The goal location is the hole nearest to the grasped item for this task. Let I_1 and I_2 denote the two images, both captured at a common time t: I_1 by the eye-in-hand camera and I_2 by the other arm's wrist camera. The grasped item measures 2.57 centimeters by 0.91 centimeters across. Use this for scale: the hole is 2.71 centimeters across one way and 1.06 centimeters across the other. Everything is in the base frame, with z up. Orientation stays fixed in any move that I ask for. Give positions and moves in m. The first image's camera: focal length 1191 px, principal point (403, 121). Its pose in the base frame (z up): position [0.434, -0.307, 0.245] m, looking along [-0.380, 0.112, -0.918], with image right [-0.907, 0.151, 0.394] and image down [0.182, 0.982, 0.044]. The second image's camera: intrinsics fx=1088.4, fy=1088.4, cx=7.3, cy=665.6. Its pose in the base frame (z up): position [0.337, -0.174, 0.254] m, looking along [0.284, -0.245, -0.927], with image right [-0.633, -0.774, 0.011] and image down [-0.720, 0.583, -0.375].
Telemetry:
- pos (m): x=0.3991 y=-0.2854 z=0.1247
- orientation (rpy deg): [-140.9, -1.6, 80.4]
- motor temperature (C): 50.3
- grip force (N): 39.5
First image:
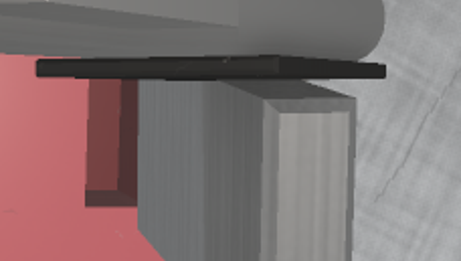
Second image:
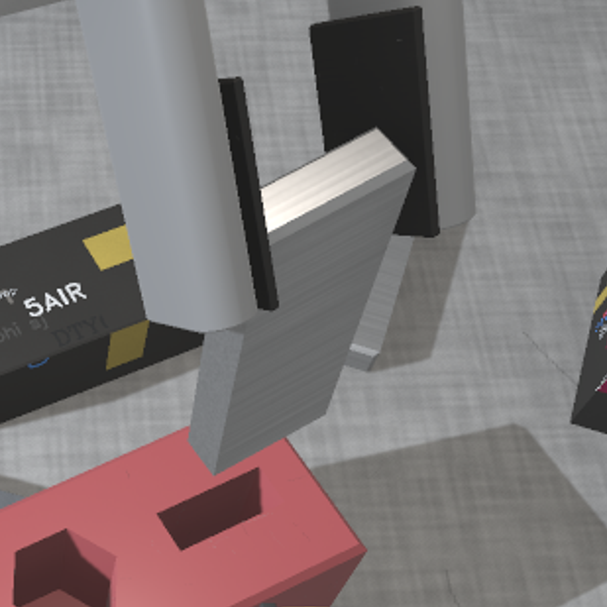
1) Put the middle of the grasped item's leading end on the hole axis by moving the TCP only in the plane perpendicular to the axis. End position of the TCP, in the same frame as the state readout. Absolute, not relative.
x=0.4005 y=-0.2857 z=0.1247

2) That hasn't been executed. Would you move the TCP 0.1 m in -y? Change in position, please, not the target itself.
x=0.0000 y=-0.1000 z=0.0000
